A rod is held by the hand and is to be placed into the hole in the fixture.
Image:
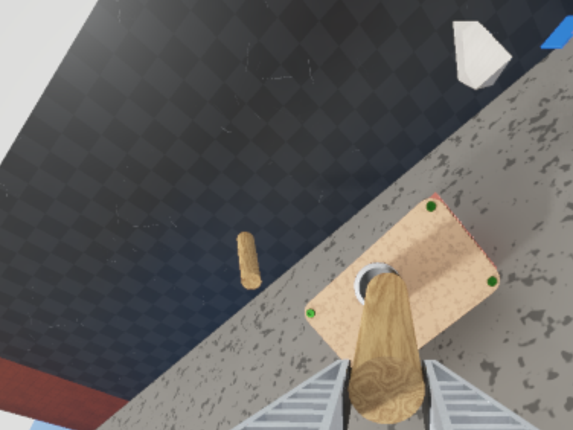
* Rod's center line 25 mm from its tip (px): [386, 305]
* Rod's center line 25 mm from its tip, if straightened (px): [380, 303]
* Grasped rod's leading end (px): [387, 292]
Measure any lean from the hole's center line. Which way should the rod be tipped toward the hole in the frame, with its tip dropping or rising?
dropping
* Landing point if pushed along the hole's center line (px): [389, 289]
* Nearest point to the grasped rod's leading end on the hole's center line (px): [375, 290]
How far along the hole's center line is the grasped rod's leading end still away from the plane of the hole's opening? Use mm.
Unclear when looking along the axis: about 0 to 24 mm. A side view would settle it.
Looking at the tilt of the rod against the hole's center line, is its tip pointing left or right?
Left
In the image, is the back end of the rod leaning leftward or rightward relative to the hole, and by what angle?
Rightward, 8°
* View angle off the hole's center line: 14°
